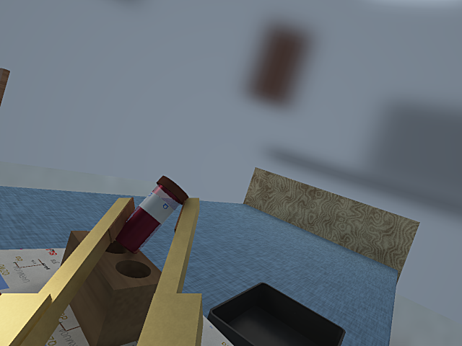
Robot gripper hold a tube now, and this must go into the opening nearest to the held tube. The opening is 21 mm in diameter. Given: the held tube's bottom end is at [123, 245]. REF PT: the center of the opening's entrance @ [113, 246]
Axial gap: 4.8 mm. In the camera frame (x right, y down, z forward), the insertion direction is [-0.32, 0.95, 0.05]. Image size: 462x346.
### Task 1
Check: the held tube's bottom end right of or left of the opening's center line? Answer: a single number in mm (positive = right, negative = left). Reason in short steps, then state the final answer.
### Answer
Leading end at [123, 245], opening at [113, 246]
Gap along the axis ≈ 4.8 mm
Pushed straight in, it lands at [121, 251]
Its miss has a component of 9.0 px right
Scale that way ≈ 1.59 px/mm
Offset = 9.0 / 1.59 = 5.7 mm
So: 5.7
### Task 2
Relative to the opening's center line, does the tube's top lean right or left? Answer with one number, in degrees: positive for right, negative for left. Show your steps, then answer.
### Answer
Leading end at [123, 245]
50 mm back along its center line: [174, 188]
If it were straight, that would be at [146, 173]
The difference has a component of 32.8 px right
At about 1.5 px/mm, that's 32.8 / 1.5 = 21.9 mm
Its top leans asin(21.9 / 50) = 26° that way, so its leading end points left
So: 26
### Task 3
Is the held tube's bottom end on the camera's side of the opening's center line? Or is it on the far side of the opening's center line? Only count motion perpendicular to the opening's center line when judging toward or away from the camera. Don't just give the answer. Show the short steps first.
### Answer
Leading end at [123, 245], opening at [113, 246]
Gap along the axis ≈ 4.8 mm
Pushed straight in, it lands at [121, 251]
Its miss has a component of 3.8 px towards the camera
Scale that way ≈ 0.65 px/mm
Offset = 3.8 / 0.65 = 5.8 mm
So: Camera's side
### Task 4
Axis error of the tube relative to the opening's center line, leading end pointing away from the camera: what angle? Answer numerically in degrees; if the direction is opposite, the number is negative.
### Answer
-16
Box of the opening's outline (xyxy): [97, 239, 129, 253]
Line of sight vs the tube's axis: 85°
